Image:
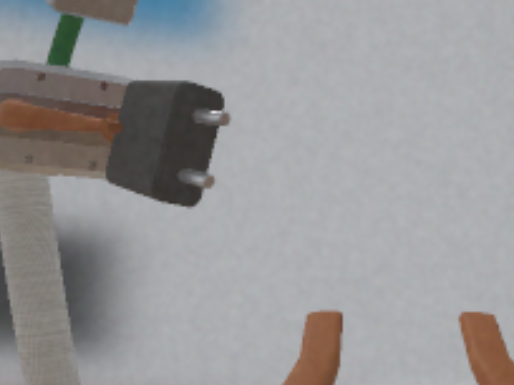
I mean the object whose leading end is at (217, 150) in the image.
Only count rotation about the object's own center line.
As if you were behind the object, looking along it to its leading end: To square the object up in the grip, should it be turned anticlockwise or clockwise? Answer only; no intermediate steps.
Clockwise
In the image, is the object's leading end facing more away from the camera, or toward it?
Toward
